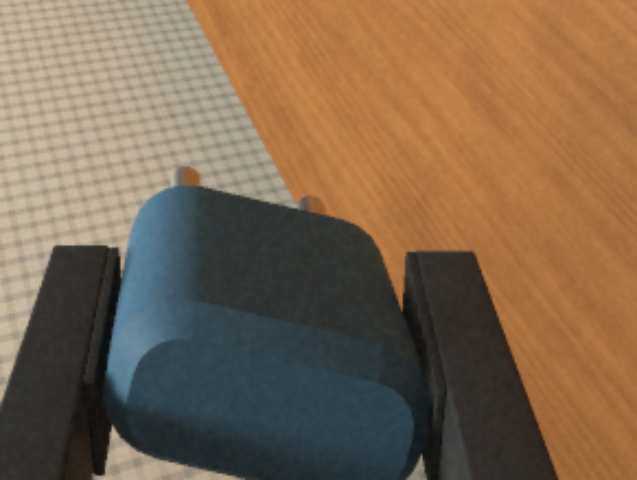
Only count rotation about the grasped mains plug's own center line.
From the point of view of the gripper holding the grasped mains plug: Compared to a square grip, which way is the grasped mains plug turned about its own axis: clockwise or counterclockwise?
clockwise
